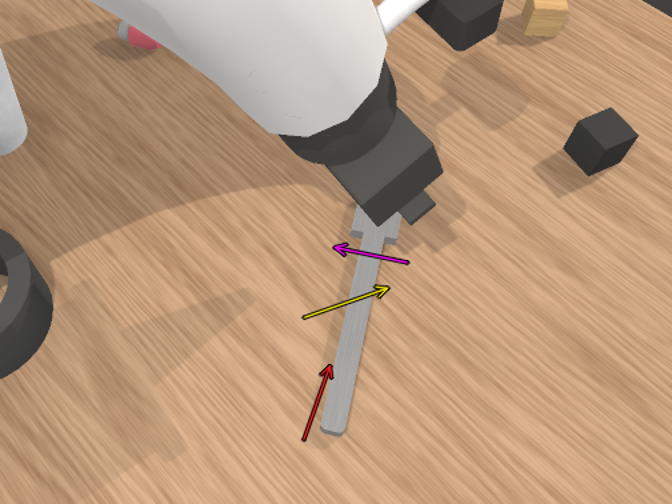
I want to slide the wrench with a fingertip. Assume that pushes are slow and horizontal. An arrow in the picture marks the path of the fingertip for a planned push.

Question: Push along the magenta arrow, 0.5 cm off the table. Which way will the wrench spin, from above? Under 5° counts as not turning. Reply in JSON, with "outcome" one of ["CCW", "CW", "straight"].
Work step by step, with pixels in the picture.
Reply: The push goes from [407, 262] to [335, 247].
In the picture, it goes mostly left.
The center of mass is at [361, 294].
The push's line passes above the center of mass.
Pushing left, above the center of mass, turns it counterclockwise.
Answer: {"outcome": "CCW"}
